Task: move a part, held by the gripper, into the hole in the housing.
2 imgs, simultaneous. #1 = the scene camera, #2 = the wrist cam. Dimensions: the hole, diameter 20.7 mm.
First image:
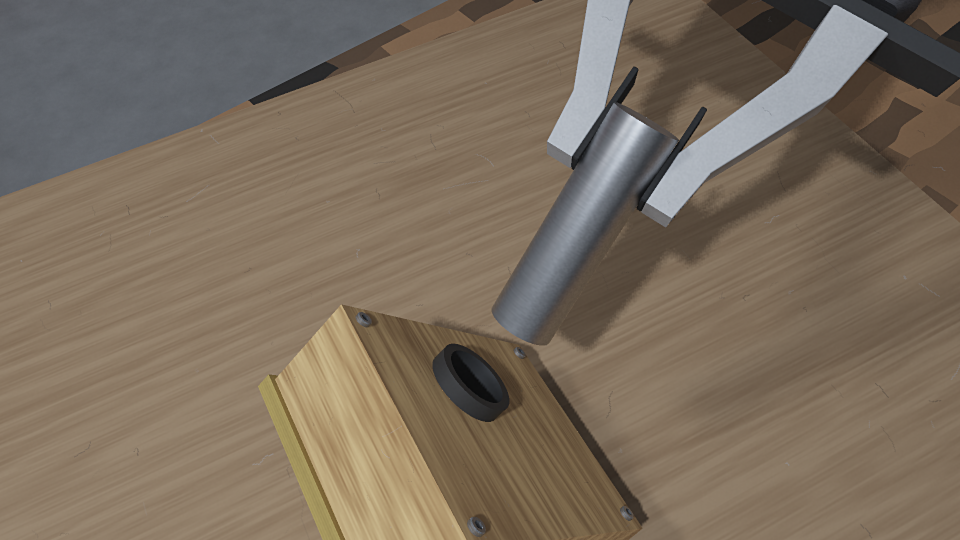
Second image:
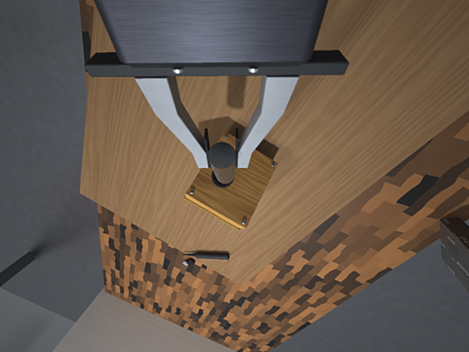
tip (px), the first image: (521,324)
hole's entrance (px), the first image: (477,376)
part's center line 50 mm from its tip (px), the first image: (611,177)
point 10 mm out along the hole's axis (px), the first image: (498,354)
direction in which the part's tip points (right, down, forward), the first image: [-0.47, 0.81, 0.34]
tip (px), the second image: (225,174)
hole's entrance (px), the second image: (223,175)
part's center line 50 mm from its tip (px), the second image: (223,161)
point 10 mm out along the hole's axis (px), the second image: (224,173)
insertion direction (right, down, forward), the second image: [-0.21, 0.23, 0.95]
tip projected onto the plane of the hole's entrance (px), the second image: (221,179)
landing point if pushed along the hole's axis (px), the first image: (468,376)
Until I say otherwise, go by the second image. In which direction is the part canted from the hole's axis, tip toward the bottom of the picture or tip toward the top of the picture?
up
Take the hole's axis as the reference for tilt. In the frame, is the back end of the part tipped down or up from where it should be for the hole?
down
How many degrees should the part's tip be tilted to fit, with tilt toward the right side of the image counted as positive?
-12°
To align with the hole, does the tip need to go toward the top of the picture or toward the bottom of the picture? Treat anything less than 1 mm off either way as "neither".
up
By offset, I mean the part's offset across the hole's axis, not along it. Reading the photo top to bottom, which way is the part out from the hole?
Toward the bottom
